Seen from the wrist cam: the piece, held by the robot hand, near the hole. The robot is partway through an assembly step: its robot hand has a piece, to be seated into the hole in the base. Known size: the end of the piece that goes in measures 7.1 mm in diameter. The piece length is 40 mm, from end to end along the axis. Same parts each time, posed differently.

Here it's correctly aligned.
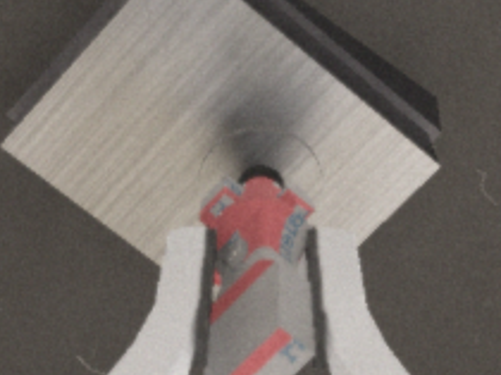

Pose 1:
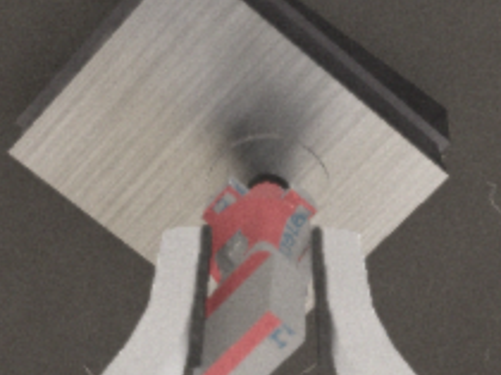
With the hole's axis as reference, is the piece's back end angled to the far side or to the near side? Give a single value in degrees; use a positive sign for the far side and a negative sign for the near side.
-2.9
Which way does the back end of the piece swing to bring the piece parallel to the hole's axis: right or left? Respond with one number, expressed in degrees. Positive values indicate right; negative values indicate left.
2.5
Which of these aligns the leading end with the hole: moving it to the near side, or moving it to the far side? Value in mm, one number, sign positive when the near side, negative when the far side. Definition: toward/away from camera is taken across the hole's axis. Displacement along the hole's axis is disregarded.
0.0
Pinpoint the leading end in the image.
[267, 204]
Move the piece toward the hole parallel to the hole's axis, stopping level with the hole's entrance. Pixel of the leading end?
[268, 195]
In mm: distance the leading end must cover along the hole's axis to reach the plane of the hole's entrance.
2.7 mm

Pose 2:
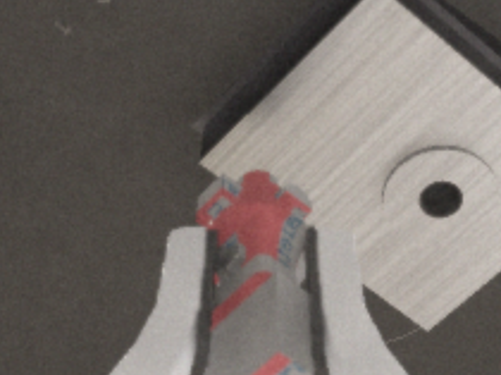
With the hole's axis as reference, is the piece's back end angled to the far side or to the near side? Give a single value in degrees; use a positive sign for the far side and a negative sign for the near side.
0.5
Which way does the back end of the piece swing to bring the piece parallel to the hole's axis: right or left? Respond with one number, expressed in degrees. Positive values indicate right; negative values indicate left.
-0.5
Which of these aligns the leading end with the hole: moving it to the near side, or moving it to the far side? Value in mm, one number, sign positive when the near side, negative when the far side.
-14.6
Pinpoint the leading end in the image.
[257, 188]
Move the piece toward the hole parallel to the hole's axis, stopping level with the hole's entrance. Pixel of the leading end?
[258, 147]
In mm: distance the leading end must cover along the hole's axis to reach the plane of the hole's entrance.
11.7 mm

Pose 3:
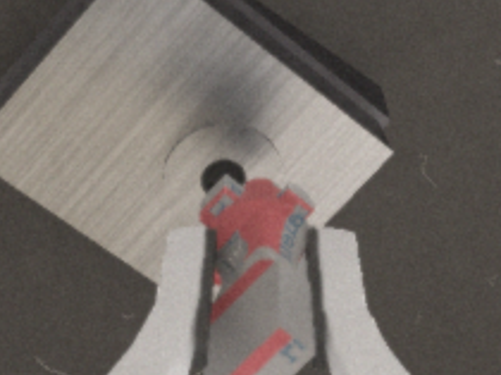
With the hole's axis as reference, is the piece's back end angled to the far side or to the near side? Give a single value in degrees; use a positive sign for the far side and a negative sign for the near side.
-1.1
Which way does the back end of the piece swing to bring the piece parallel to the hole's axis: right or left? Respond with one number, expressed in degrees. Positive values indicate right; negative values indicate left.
5.7
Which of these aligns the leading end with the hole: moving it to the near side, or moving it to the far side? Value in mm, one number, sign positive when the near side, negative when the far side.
-0.8
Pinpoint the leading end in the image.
[260, 197]
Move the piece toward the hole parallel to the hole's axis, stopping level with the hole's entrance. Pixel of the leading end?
[255, 170]
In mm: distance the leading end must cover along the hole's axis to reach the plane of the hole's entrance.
8.8 mm

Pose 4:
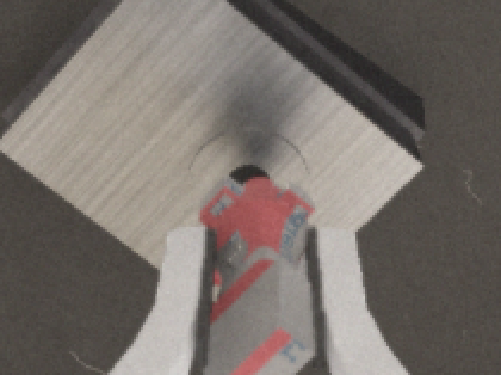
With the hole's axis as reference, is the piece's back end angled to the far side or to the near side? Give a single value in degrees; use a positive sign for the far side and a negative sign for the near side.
0.0
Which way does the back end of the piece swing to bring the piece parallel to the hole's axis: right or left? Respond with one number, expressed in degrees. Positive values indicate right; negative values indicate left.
0.0
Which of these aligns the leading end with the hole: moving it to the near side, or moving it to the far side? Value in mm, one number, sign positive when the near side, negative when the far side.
-1.8
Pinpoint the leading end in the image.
[260, 197]
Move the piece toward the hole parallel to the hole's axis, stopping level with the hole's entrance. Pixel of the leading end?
[260, 176]
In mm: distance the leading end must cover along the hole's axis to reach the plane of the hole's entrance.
6.9 mm

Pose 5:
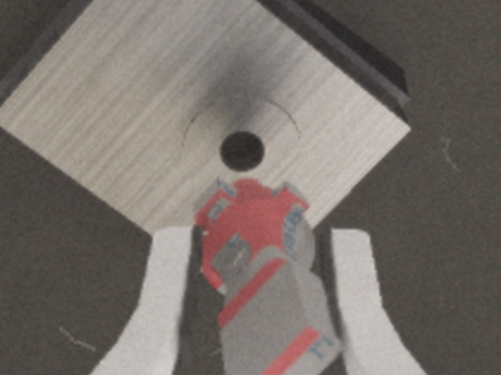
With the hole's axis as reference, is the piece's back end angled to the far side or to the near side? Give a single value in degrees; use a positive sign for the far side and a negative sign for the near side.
0.4
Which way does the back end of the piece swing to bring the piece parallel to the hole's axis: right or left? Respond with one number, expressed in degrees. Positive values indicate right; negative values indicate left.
-4.4
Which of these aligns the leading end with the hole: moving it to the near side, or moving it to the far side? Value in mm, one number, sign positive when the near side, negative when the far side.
1.5
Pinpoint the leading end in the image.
[246, 197]
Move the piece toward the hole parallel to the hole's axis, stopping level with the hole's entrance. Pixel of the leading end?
[243, 160]
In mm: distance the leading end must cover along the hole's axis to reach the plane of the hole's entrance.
12.1 mm
